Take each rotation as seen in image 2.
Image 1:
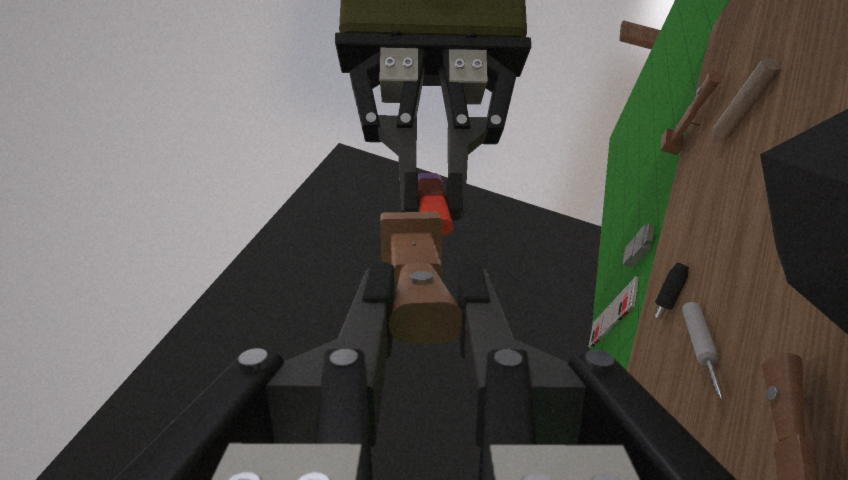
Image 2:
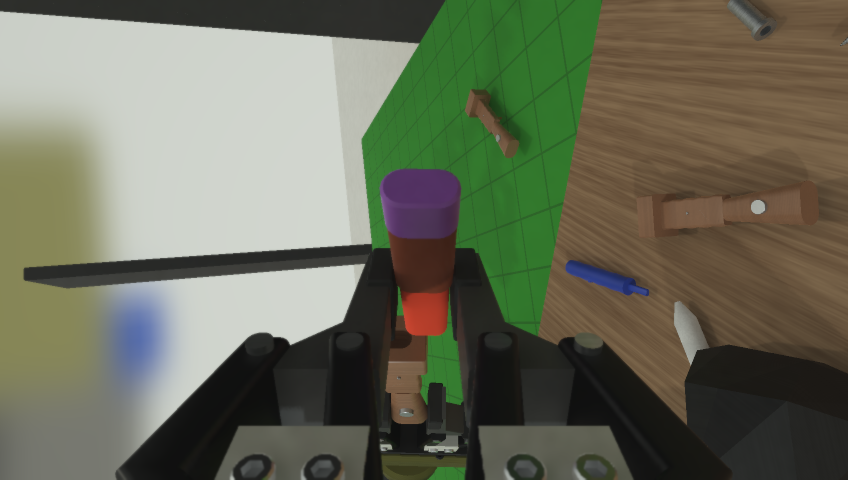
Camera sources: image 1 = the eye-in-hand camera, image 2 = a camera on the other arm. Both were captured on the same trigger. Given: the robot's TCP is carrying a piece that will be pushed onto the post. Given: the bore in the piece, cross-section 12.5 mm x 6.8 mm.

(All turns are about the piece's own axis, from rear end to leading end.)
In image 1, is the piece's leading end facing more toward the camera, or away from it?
Away
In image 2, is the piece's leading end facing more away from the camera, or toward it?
Toward
